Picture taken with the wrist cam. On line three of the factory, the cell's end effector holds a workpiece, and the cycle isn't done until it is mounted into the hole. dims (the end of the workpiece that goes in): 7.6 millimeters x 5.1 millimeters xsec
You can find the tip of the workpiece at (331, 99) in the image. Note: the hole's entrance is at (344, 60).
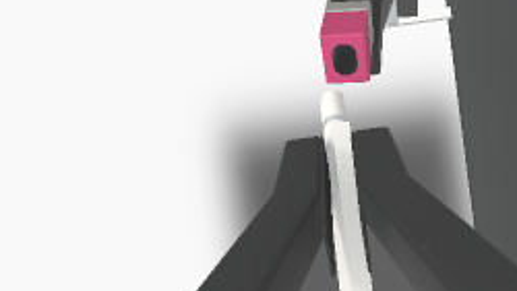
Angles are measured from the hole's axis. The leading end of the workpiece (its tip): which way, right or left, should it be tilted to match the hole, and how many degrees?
Right, 13.2°
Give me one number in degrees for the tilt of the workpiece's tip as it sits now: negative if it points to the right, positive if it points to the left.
+13.2°
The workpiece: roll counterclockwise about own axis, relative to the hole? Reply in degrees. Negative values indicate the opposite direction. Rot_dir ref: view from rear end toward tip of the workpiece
-14.6
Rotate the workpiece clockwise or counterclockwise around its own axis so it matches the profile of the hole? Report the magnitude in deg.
counterclockwise, 14.6 degrees
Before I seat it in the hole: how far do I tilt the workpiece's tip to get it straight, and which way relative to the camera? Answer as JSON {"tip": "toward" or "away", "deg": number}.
{"tip": "away", "deg": 20.2}
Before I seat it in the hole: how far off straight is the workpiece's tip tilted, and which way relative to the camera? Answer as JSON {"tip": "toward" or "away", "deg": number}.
{"tip": "toward", "deg": 20.2}
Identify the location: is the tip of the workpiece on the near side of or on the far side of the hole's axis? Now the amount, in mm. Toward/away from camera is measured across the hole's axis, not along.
far side, 9.3 mm
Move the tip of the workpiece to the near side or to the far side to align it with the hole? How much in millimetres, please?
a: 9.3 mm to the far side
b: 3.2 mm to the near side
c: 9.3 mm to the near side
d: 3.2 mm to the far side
c
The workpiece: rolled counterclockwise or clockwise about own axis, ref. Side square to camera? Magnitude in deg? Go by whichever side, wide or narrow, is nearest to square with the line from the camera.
clockwise, 11.9 degrees
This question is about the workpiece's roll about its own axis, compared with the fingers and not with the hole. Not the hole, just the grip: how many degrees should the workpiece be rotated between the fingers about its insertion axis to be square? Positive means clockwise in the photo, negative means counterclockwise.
-14.4°
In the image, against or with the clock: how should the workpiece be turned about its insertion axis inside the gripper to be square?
against the clock
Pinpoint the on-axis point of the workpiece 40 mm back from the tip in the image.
(351, 262)
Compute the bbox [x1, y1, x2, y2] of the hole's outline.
[331, 44, 357, 75]
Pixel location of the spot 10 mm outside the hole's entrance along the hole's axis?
(341, 84)
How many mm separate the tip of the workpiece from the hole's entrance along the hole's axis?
2.6 mm
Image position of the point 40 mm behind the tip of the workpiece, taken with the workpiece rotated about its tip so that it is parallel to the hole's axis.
(312, 221)
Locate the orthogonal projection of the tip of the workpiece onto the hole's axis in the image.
(344, 66)
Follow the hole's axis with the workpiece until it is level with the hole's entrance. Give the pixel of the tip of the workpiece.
(332, 93)
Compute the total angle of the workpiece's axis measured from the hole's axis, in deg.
24.0 degrees
